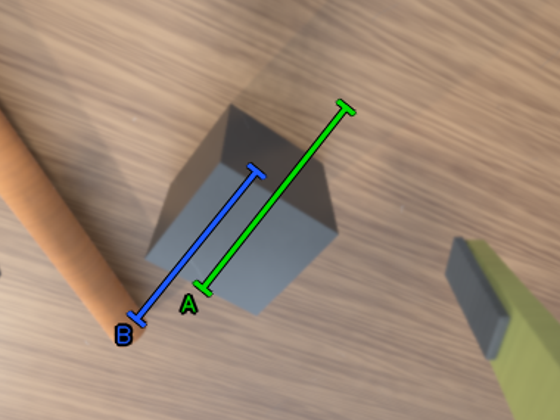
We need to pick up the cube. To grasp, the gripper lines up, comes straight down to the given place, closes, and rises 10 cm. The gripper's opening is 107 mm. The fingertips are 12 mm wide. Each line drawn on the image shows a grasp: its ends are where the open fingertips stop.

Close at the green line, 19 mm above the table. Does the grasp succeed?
Yes
